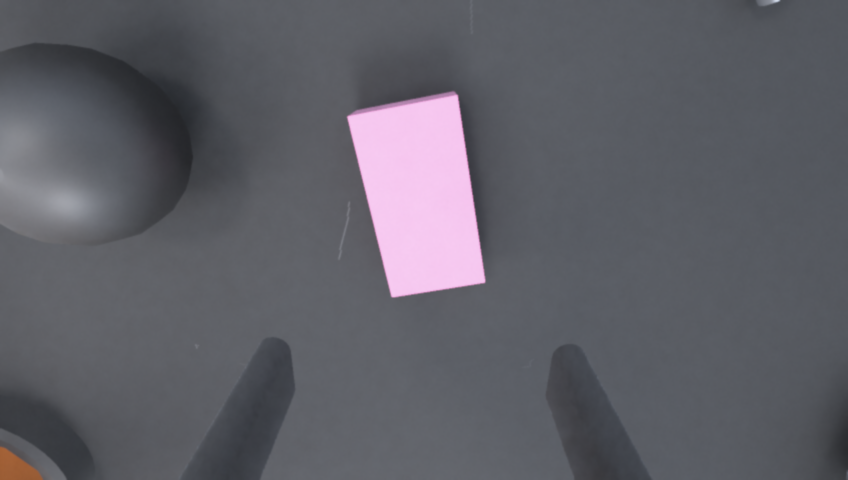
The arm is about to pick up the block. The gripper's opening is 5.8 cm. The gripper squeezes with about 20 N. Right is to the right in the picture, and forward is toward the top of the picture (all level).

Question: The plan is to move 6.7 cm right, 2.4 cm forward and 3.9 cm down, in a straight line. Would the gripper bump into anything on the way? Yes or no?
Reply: No
